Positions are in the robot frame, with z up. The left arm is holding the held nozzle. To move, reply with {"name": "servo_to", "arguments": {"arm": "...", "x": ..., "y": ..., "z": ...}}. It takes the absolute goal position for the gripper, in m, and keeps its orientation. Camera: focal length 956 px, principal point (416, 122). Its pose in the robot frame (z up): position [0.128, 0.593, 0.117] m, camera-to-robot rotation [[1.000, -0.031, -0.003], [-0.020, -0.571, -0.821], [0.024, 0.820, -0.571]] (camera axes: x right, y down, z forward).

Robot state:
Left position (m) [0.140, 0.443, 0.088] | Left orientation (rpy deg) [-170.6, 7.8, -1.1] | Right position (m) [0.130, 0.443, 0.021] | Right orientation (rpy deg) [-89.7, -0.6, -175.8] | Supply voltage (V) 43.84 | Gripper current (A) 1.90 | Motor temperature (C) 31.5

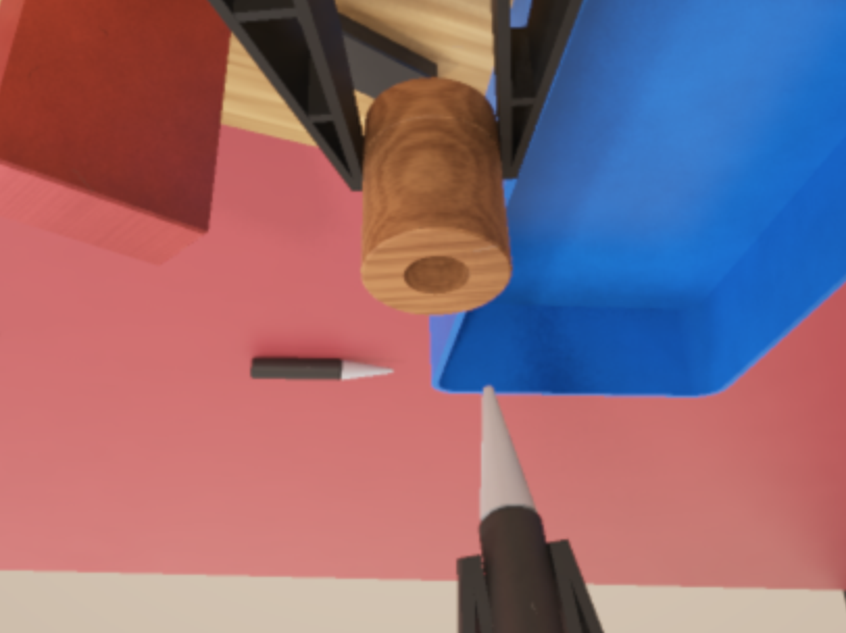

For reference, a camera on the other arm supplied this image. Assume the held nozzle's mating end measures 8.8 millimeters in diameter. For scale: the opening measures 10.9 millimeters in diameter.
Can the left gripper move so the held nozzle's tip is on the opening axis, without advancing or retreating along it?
{"name": "servo_to", "arguments": {"arm": "left", "x": 0.132, "y": 0.459, "z": 0.085}}

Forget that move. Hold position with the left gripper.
{"name": "servo_to", "arguments": {"arm": "left", "x": 0.140, "y": 0.443, "z": 0.088}}
